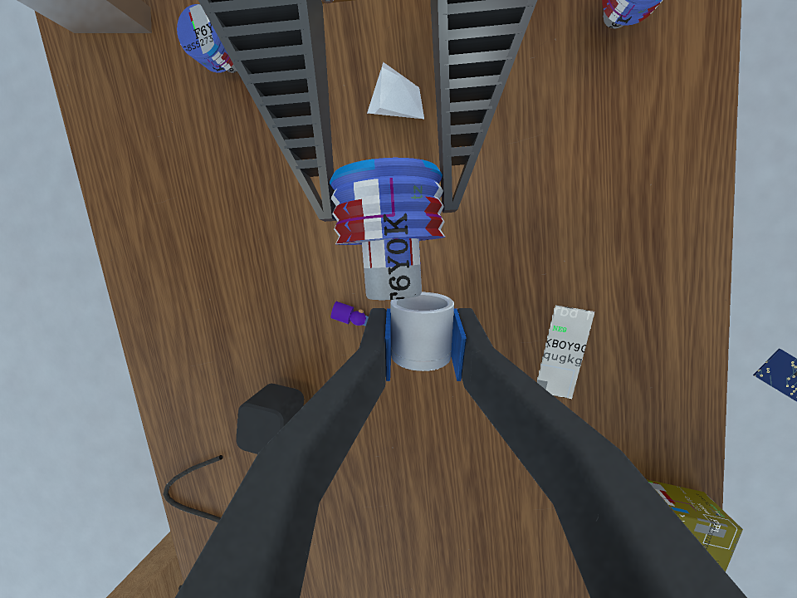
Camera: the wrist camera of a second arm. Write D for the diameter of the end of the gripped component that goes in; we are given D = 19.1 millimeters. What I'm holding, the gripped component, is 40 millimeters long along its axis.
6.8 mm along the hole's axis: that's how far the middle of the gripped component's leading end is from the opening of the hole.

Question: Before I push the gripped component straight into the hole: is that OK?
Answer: Not yet. Swing the gripped component's tail end 4 deg to the right and 10 deg nearer to the camera, pivoting on its tip. Move the gripped component 10 mm to the right and 15 mm further from the camera. Then guide it straight in.
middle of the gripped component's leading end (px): (394,295)
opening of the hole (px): (422,301)
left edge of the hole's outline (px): (396,300)
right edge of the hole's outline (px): (447,301)
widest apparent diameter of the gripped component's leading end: 53 px
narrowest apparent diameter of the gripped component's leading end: 7 px
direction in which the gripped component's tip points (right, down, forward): [0.07, 0.99, 0.14]
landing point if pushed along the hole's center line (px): (394,314)
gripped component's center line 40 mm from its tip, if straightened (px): (393,169)
